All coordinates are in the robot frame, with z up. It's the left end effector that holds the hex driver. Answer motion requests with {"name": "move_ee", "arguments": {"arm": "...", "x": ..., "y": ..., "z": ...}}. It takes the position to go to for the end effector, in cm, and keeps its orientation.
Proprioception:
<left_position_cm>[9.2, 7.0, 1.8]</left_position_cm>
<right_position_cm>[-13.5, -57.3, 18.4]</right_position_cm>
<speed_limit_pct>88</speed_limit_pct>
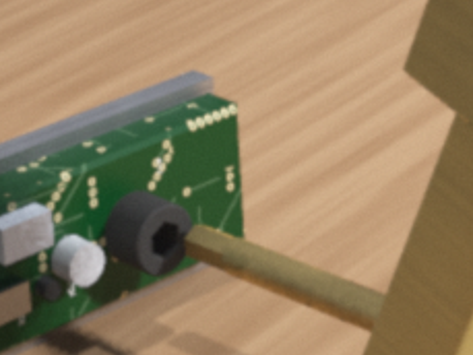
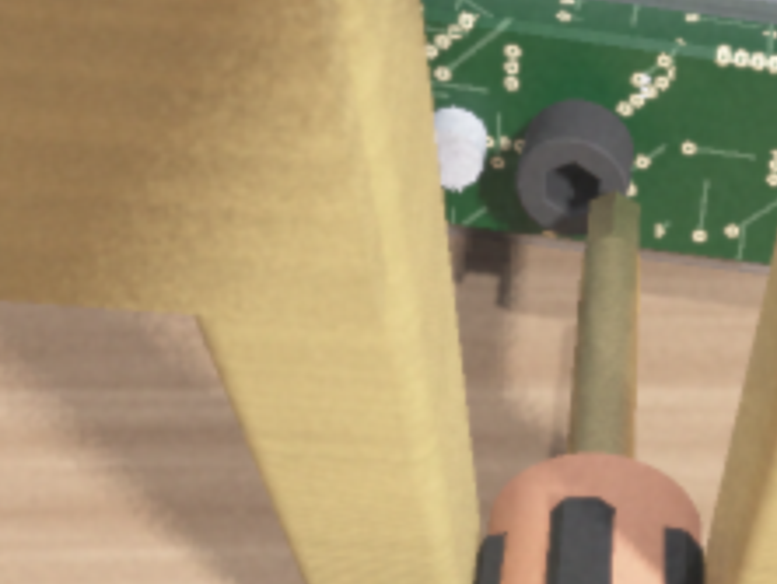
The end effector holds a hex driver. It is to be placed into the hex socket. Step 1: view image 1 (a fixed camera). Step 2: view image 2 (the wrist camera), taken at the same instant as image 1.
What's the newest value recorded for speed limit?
88%
